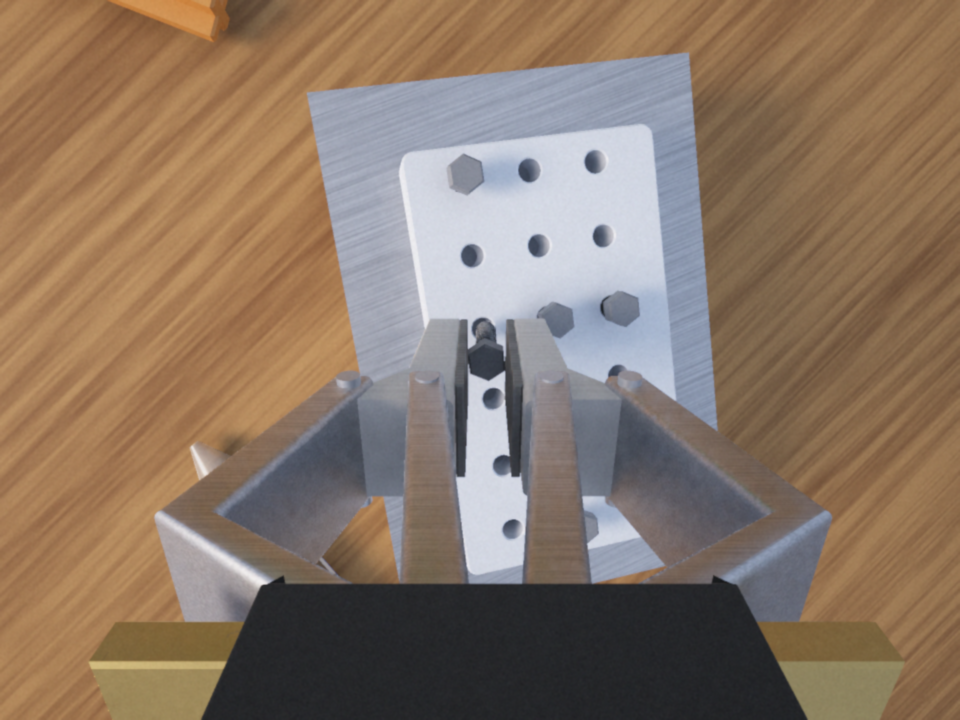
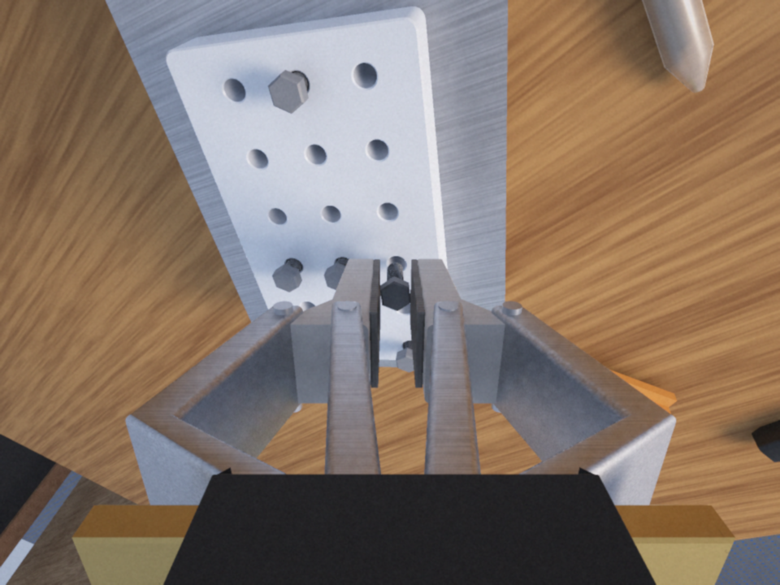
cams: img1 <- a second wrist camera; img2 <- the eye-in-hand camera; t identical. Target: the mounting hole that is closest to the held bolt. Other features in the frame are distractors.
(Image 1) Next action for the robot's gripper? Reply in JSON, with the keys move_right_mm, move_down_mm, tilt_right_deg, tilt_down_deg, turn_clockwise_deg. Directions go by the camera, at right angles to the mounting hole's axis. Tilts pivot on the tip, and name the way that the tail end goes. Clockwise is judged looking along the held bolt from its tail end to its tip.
{"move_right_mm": -0.1, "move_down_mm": -0.1, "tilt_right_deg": 9, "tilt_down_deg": -16, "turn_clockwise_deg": 0}
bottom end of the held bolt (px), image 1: (485, 330)
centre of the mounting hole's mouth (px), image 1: (483, 328)
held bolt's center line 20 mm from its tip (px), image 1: (486, 358)
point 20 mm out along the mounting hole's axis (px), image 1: (496, 336)
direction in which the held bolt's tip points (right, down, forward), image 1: [0.00, -0.42, 0.91]
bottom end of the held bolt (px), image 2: (394, 269)
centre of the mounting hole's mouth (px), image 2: (396, 264)
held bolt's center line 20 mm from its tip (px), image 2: (395, 292)
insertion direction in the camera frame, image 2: [0.17, -0.64, 0.75]
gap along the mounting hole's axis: 4 mm
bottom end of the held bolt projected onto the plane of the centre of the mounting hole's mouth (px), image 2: (396, 264)
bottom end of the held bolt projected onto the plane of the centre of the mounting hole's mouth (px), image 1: (483, 329)

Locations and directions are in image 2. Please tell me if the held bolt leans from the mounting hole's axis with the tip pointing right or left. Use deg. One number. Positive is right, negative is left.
-6
